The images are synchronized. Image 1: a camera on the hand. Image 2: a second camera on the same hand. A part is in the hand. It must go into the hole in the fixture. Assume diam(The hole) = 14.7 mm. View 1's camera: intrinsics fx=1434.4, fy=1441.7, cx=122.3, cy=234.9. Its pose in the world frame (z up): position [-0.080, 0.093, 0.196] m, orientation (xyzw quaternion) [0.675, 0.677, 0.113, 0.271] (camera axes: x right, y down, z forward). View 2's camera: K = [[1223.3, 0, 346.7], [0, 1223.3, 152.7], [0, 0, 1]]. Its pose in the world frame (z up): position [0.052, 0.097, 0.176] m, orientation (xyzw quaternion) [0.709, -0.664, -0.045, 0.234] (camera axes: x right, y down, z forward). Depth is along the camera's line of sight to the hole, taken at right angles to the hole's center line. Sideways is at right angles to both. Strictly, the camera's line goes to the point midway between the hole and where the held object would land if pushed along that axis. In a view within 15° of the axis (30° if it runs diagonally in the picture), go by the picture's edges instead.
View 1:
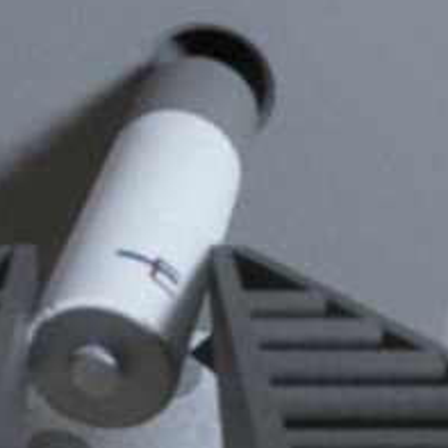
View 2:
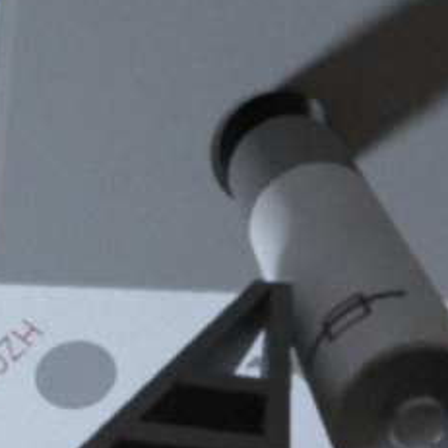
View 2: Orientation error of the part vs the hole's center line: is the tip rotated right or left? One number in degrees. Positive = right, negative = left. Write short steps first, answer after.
Tip at (288, 170)
50 mm back along its center line: (414, 417)
If it were straight, that would be at (412, 418)
The difference has a component of 1.9 px right
At about 12.26 px/mm, that's 1.9 / 12.26 = 0.2 mm
Its tail end leans asin(0.2 / 50) = 0° that way
Answer: 0
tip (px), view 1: (197, 111)
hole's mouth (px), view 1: (204, 89)
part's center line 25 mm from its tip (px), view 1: (154, 221)
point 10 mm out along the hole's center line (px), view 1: (190, 127)
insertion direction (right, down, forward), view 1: [0.22, -0.52, 0.83]
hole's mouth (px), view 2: (279, 150)
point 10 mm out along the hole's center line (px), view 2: (296, 183)
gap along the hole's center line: 6.1 mm
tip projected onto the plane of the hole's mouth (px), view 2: (278, 150)
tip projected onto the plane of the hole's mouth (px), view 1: (206, 88)
